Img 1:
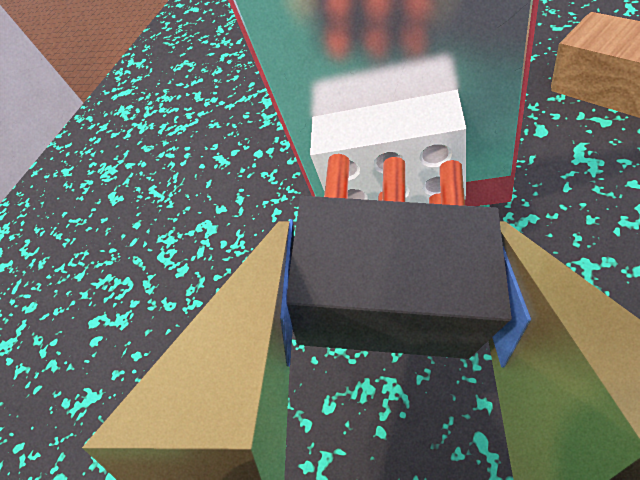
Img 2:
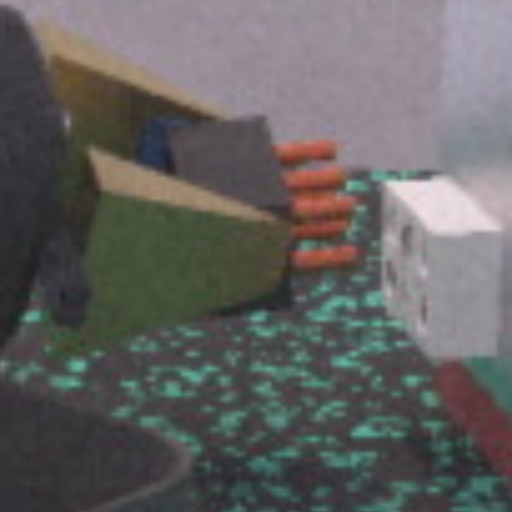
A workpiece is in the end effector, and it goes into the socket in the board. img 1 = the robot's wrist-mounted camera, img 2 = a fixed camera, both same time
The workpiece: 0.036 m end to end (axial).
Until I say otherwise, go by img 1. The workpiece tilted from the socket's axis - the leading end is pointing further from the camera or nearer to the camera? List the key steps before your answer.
Leading end at (391, 180)
30 mm back along its center line: (389, 304)
If it were straight, that would be at (400, 298)
The difference has a component of 6.1 px further from the camera
At about 2.36 px/mm, that's 6.1 / 2.36 = 2.6 mm
Its rear end leans asin(2.6 / 30) = 5° that way, so its leading end points nearer to the camera
Answer: nearer

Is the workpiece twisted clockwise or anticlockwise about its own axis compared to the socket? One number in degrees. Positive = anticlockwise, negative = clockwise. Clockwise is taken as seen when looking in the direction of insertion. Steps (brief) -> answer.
Across its leading end, its midline runs from (331, 177) to (451, 184)
Matched to the socket, that would run from (333, 185) to (453, 175)
So it's rolled about 14° clockwise
Answer: -14

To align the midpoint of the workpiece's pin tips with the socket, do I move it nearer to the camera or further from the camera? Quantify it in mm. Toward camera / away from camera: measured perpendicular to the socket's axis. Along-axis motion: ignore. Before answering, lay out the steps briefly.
Img 1: leading end at (391, 180), socket at (392, 178)
Img 2: leading end at (344, 203), socket at (406, 268)
Let g be the gap along the axis, d the offset away from img 1's camera, and s the offset to the right in img 1
s ≈ -0.3 mm
In img 1 it looks 0.5 mm out along the axis: 0.74 g + 0.67 d = 0.5
In img 2 it looks -14.4 mm across the axis (down is positive): 0.92 d + 0.39 s = -14.4
Solving: g = 14.7 mm, d = -15.5 mm
Answer: 15.5 mm further

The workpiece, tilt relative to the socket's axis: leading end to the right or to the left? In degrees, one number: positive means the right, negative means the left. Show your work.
Leading end at (391, 180)
30 mm back along its center line: (389, 304)
If it were straight, that would be at (400, 298)
The difference has a component of 11.6 px to the left
At about 5.25 px/mm, that's 11.6 / 5.25 = 2.2 mm
Its rear end leans asin(2.2 / 30) = 4° that way, so its leading end points to the right
Answer: 4
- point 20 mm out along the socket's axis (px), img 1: (396, 238)
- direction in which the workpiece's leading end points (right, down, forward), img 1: [0.08, -0.87, 0.48]
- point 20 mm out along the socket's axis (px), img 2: (316, 273)
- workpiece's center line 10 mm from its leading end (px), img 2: (298, 208)
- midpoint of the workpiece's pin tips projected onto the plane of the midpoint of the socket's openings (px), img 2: (410, 199)
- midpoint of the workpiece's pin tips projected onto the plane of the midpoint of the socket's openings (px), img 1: (387, 136)
